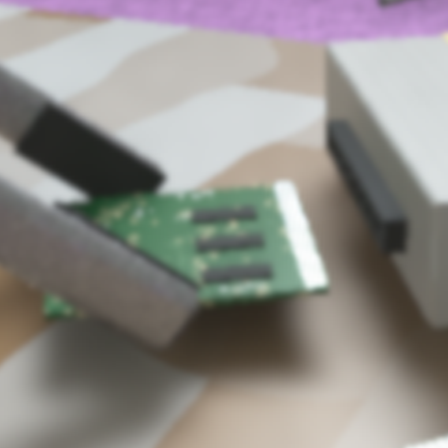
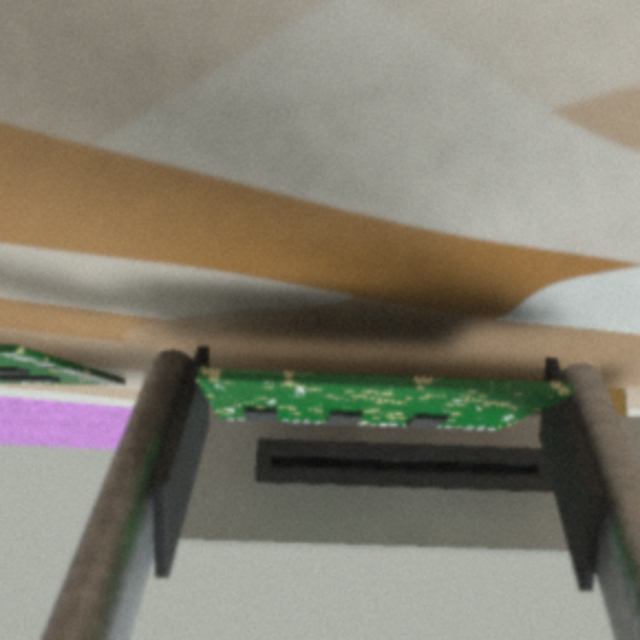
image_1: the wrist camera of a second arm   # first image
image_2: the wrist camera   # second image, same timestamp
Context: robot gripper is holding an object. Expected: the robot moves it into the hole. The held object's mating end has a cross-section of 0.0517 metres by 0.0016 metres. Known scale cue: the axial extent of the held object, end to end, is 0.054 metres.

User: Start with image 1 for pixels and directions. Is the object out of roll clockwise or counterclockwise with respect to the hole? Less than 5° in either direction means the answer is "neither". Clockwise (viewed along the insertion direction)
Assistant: neither

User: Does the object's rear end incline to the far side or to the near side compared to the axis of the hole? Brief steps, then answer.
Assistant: If it were straight, the object would be seen about 81° from end-on
It's seen about 83° from end-on
Its rear end leans 83 - 81 = 2° to the far side, so its leading end points to the near side
Answer: far side

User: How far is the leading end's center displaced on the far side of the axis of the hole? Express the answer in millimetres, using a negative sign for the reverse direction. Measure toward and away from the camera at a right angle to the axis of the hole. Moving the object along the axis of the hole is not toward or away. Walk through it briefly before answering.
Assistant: Leading end at [308, 233], hole at [351, 182]
Gap along the axis ≈ 11.4 mm
Pushed straight in, it lands at [361, 229]
Its miss has a component of 5.4 px to the near side
Scale that way ≈ 0.95 px/mm
Offset = 5.4 / 0.95 = 5.7 mm
Answer: -5.7
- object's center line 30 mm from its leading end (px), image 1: [167, 245]
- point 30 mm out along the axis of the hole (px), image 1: [215, 192]
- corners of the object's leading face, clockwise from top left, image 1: [291, 183], [328, 285], [328, 292], [292, 190]
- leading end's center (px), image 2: [360, 420]
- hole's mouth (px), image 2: [405, 465]
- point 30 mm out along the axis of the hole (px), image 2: [420, 457]
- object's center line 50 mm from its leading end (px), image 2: [385, 385]
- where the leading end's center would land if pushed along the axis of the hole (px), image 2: [357, 425]

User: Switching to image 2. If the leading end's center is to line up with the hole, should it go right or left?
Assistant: right

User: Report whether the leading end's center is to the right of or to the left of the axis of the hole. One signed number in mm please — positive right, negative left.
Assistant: -9.3
